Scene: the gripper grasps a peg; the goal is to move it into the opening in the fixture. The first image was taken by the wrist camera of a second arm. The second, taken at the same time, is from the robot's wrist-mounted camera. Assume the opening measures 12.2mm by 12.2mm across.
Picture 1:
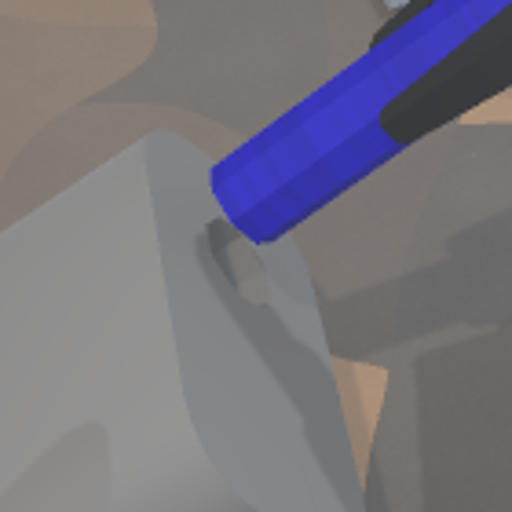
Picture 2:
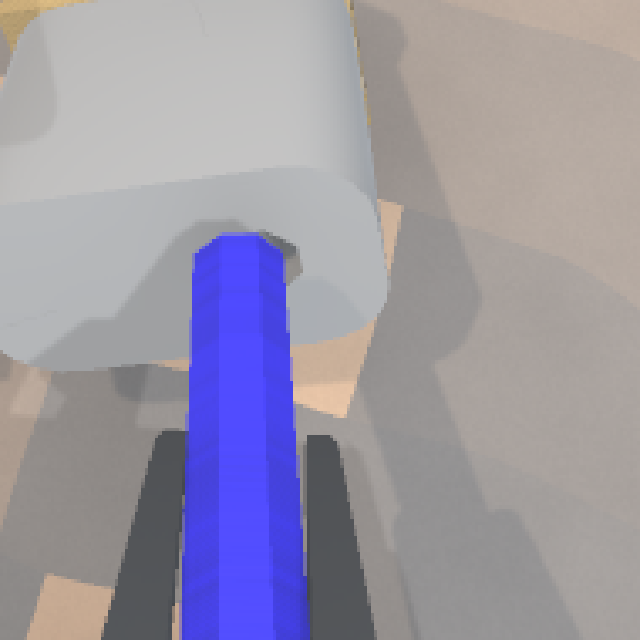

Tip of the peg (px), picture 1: [241, 206]
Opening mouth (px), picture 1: [239, 261]
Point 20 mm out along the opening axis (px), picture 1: [369, 181]
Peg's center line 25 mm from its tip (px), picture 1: [406, 86]
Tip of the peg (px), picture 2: [238, 266]
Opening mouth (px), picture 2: [253, 264]
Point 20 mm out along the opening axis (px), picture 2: [252, 412]
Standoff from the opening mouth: 6.6 mm
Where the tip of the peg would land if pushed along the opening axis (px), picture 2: [239, 222]
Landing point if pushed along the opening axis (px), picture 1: [198, 233]
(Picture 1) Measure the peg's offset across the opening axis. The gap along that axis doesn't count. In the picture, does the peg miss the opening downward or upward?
It misses upward in the picture.
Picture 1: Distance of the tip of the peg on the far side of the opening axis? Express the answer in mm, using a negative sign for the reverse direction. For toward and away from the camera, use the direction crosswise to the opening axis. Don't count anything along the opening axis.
-6.0
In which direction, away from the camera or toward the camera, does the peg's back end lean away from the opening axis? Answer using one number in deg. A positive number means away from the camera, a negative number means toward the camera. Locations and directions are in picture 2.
-2
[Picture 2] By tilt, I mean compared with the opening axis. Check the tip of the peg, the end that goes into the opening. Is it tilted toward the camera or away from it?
Away from it
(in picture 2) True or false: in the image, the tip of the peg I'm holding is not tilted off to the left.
False
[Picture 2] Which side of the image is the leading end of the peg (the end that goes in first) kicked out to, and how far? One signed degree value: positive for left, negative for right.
2°
